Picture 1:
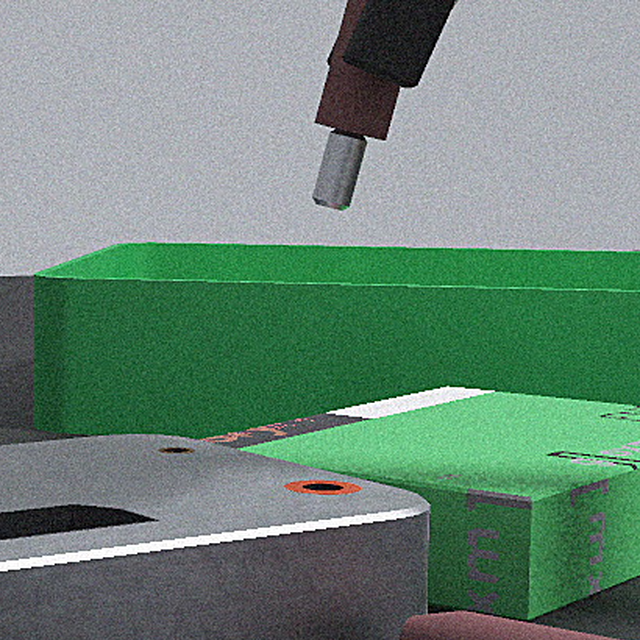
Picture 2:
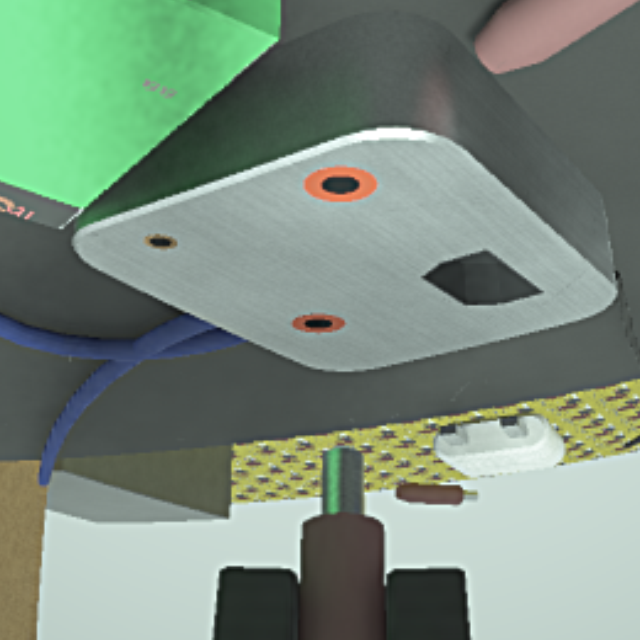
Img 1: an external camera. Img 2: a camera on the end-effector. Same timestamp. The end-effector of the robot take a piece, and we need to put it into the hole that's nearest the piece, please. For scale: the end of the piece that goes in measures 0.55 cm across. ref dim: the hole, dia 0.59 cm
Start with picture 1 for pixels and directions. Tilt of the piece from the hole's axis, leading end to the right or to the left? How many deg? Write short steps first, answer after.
Leading end at [329, 207]
10 mm back along its center line: [348, 138]
If it were straight, that would be at [330, 136]
The difference has a component of 17.4 px to the right
At about 7.19 px/mm, that's 17.4 / 7.19 = 2.4 mm
Its tail end leans asin(2.4 / 10) = 14° that way, so its leading end points to the left
=> left, 14°

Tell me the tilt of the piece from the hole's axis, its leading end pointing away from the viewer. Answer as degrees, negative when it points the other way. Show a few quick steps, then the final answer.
If it were straight, the piece would be seen about 87° from end-on
It's seen about 89° from end-on
Its tail end leans 89 - 87 = 2° away from the viewer, so its leading end points toward the viewer
=> -2
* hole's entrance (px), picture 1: [322, 487]
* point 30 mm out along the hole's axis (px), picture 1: [327, 279]
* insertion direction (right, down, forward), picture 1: [0.00, 0.99, 0.13]
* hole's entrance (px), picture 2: [340, 184]
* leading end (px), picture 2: [343, 452]
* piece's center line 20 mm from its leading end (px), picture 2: [342, 594]
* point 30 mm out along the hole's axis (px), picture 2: [342, 379]
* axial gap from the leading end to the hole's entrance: 40.2 mm
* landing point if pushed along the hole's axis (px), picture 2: [340, 184]
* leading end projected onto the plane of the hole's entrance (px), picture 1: [323, 487]
